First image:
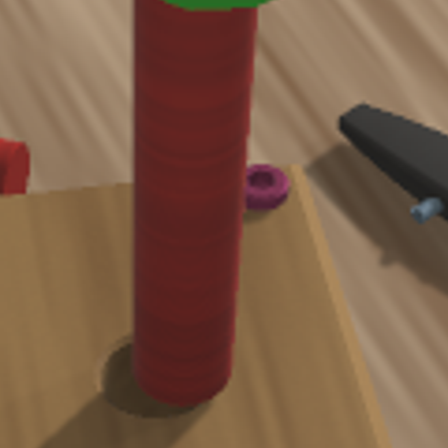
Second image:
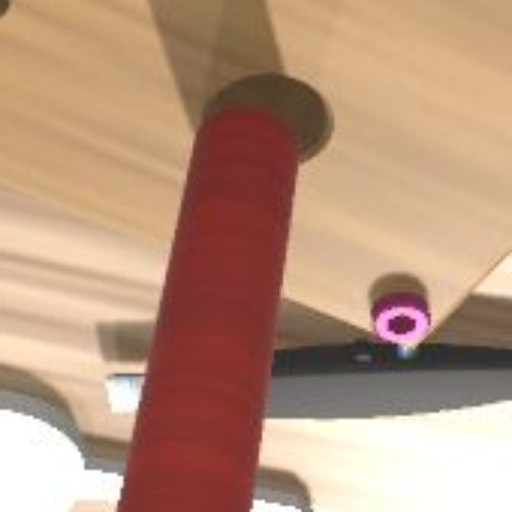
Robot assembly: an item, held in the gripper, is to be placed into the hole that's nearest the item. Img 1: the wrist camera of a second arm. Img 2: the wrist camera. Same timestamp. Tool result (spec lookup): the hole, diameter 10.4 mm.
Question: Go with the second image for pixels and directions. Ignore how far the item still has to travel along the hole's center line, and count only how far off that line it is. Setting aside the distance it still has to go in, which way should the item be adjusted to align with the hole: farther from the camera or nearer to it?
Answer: Nearer
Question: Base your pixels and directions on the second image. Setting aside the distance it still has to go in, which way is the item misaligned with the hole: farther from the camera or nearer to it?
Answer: Farther
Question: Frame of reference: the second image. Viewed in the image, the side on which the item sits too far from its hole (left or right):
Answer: Left
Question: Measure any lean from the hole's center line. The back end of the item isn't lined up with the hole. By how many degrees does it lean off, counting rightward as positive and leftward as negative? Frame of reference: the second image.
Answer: -6°
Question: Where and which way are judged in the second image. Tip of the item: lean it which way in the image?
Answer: Left
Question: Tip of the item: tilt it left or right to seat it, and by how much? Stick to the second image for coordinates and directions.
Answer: Left by 6°
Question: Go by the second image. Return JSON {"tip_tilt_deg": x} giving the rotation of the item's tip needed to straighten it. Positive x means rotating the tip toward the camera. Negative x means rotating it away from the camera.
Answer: {"tip_tilt_deg": 5}
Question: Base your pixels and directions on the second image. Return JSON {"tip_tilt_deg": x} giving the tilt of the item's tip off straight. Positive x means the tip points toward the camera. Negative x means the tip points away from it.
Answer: {"tip_tilt_deg": -5}
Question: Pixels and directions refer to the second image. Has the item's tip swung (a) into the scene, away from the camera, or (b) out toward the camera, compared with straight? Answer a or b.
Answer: a
